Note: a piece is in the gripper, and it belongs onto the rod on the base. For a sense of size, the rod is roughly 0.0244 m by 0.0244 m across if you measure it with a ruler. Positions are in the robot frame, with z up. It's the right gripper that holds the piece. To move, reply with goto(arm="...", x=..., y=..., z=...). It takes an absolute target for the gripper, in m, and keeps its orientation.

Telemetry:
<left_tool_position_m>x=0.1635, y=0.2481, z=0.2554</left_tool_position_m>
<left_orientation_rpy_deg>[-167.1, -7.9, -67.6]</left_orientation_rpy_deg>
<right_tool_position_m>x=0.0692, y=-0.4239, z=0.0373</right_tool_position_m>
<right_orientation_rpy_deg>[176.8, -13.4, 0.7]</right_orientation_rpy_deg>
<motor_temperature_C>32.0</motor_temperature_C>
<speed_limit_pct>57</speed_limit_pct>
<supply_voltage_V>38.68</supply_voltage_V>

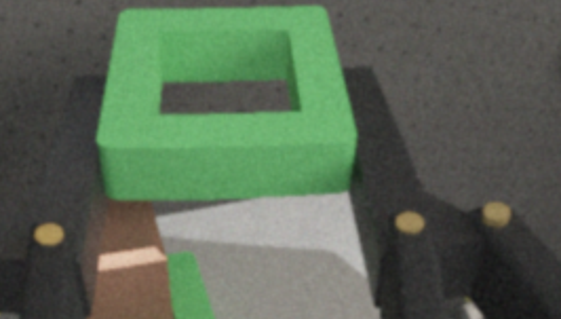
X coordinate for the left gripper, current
0.1635 m

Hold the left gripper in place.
goto(arm="left", x=0.1635, y=0.2481, z=0.2554)
